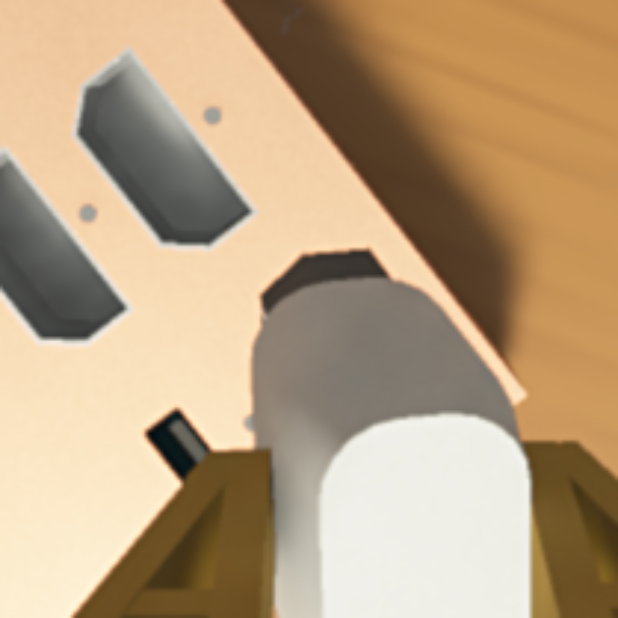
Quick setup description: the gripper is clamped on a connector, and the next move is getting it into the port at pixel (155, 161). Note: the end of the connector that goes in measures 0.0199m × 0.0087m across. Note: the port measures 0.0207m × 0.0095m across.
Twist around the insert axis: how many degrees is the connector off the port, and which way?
34.9°, clockwise
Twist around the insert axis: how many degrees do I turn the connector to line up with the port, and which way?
34.9°, counterclockwise
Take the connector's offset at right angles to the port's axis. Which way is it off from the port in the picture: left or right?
Right
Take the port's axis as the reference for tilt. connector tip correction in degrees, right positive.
11.0
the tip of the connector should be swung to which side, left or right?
right
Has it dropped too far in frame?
Yes
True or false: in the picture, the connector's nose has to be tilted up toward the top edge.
False
